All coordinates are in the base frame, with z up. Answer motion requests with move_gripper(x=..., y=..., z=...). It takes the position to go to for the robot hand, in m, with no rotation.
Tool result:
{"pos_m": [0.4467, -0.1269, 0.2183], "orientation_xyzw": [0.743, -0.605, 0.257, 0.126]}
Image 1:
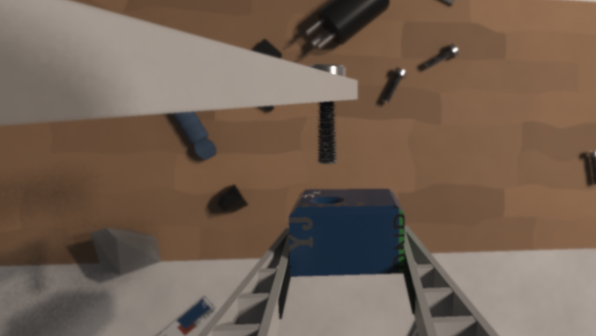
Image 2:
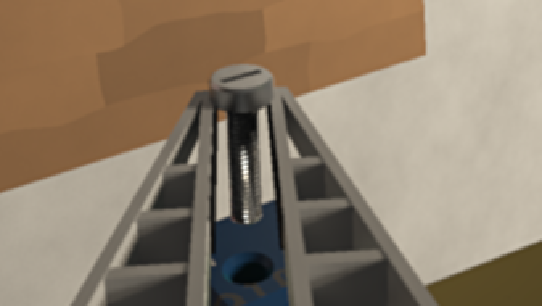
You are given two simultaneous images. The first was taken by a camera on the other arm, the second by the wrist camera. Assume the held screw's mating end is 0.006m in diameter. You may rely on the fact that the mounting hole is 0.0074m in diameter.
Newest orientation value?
[0.743, -0.605, 0.257, 0.126]

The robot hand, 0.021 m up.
move_gripper(x=0.4467, y=-0.1269, z=0.2393)
